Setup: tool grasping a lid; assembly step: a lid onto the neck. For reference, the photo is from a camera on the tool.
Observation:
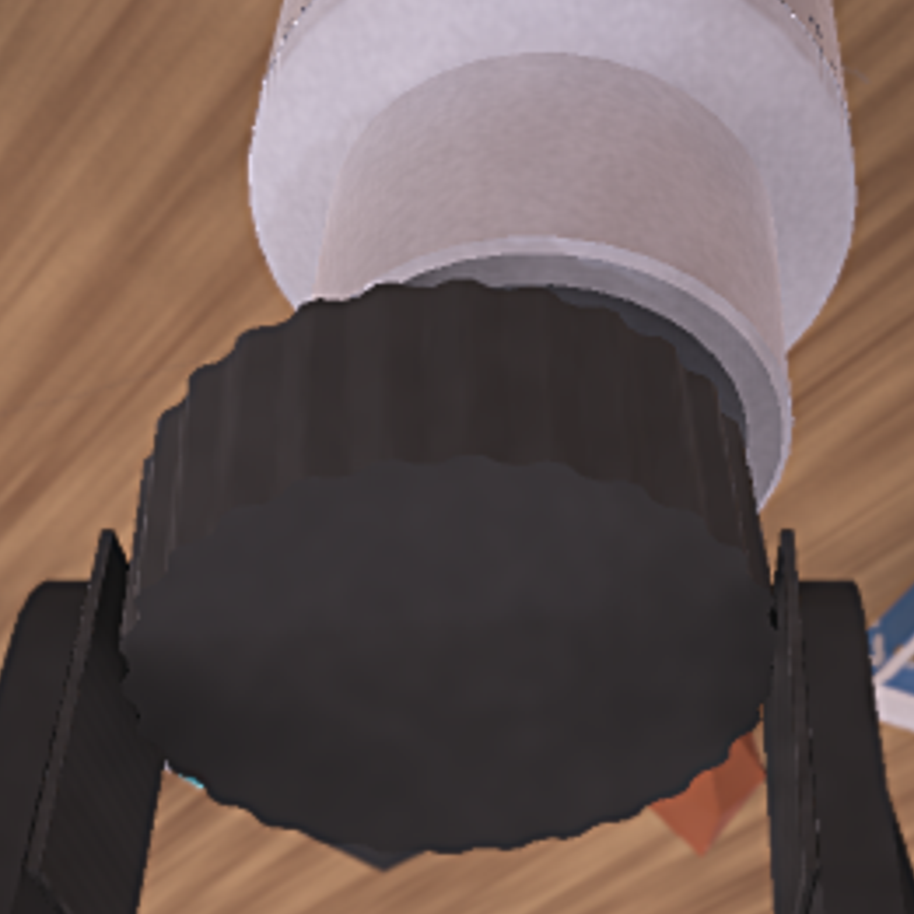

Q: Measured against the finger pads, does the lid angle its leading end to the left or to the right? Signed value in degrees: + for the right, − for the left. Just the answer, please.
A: -5
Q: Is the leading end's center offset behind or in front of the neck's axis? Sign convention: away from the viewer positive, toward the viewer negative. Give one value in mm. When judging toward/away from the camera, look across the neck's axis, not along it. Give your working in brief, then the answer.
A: Leading end at [453, 516], neck at [543, 445]
Gap along the axis ≈ 4.6 mm
Pushed straight on, it lands at [458, 460]
Its miss has a component of 21.7 px away from the viewer
Scale that way ≈ 11.8 px/mm
Offset = 21.7 / 11.8 = 1.8 mm
=> 1.8
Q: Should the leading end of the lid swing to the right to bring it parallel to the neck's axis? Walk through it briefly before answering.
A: Leading end at [453, 516]
10 mm back along its center line: [457, 652]
If it were straight, that would be at [440, 652]
The difference has a component of 17.2 px to the right
At about 18.48 px/mm, that's 17.2 / 18.48 = 0.9 mm
Its back end leans asin(0.9 / 10) = 5° that way, so its leading end points to the left
=> Yes
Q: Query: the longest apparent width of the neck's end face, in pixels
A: 480 px
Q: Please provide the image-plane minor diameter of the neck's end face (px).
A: 341 px
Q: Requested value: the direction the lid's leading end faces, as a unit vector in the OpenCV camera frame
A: [-0.09, -0.78, 0.62]
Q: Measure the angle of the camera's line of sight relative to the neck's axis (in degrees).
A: 45°
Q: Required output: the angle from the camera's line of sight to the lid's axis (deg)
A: 47°
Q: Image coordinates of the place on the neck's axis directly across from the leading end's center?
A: [541, 501]
